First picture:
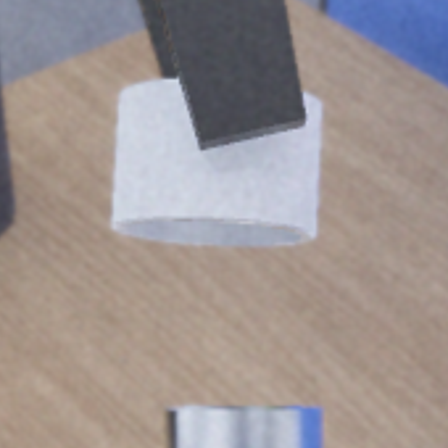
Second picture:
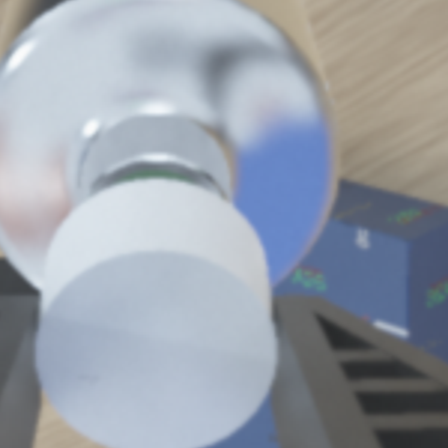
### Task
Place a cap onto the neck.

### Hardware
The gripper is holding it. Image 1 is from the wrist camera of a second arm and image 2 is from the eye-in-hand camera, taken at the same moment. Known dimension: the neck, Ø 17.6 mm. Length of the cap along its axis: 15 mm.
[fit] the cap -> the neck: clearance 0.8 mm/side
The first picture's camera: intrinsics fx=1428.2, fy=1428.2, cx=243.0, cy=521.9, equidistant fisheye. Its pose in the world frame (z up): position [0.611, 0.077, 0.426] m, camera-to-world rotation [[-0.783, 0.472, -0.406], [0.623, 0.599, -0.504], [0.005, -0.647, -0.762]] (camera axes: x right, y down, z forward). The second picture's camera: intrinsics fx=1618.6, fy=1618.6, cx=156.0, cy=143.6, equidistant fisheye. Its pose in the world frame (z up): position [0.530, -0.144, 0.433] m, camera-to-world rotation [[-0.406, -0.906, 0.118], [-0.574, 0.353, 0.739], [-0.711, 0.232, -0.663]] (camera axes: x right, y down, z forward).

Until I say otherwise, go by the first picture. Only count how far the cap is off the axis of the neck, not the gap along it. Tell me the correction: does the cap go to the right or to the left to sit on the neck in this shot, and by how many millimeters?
To the right, 3 millimeters

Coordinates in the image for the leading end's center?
[213, 233]

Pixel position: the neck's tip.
[243, 406]

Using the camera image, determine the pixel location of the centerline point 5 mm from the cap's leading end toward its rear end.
[215, 188]

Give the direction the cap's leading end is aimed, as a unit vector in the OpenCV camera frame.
[-0.05, 1.00, 0.07]

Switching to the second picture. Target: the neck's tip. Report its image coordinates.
[155, 229]

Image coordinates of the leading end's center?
[155, 278]

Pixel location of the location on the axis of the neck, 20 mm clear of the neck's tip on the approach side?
[154, 312]

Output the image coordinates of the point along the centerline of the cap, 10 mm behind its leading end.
[156, 329]

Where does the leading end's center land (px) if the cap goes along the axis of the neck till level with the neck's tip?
[156, 203]

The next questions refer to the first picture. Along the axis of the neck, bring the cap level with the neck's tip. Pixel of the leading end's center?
[213, 406]
